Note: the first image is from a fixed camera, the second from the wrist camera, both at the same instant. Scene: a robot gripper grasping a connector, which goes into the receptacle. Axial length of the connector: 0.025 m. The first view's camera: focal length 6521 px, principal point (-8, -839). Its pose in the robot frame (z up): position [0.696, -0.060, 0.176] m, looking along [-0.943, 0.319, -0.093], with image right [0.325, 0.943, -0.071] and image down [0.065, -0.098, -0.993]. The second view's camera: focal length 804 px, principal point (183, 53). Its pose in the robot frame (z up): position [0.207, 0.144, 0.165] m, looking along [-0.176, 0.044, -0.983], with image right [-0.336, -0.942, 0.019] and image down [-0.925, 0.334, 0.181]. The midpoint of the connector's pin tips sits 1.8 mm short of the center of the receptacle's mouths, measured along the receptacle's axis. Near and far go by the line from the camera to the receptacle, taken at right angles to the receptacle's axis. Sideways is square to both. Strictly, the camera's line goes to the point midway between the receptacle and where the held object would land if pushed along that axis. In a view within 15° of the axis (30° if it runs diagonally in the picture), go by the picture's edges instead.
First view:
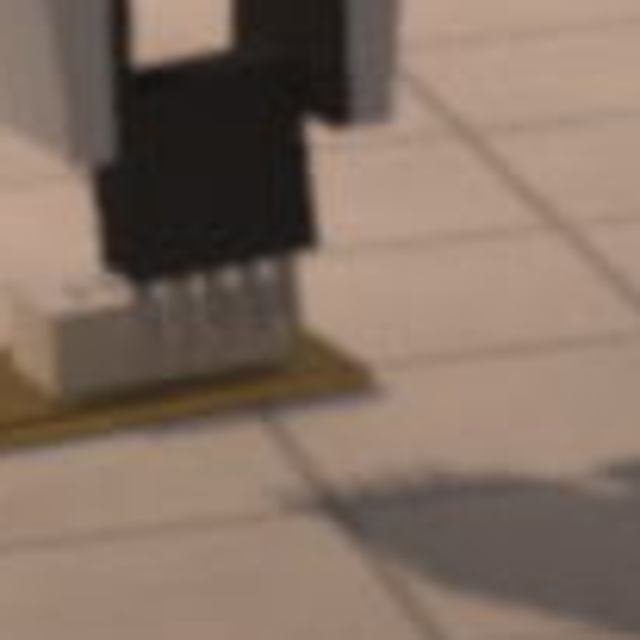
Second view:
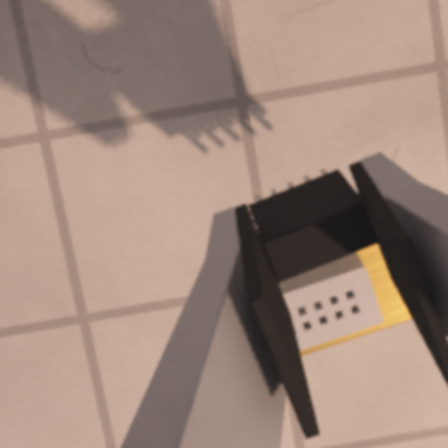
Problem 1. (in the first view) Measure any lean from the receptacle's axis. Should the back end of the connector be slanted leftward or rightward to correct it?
It should be slanted rightward.
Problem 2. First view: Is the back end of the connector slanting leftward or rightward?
It slants leftward.
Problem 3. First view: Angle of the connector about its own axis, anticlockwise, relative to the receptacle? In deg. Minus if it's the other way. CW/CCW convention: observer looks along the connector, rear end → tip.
+2.1
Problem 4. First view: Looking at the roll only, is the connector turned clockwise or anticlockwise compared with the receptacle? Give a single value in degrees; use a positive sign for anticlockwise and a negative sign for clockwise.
+2.1
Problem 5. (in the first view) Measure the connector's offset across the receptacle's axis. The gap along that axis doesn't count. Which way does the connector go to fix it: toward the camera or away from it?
Away from the camera, 27.0 mm.
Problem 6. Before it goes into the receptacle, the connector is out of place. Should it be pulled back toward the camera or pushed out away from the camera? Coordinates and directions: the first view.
Pushed out
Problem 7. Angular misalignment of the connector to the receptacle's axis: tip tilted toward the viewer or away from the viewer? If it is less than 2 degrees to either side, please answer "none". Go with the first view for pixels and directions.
none
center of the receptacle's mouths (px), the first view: (143, 279)
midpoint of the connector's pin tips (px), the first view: (218, 333)
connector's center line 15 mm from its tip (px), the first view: (201, 174)
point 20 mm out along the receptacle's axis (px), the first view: (129, 75)
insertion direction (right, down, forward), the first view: [0.07, 0.99, 0.09]
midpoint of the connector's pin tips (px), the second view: (293, 192)
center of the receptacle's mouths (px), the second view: (320, 313)
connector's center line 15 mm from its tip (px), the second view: (308, 220)
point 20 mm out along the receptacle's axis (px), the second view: (340, 367)
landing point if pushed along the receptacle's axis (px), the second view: (291, 189)
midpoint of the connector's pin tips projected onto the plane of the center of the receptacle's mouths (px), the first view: (220, 353)
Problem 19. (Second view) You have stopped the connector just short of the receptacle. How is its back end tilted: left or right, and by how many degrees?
Right, 2.2°
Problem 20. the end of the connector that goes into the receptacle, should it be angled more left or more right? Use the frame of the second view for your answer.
right
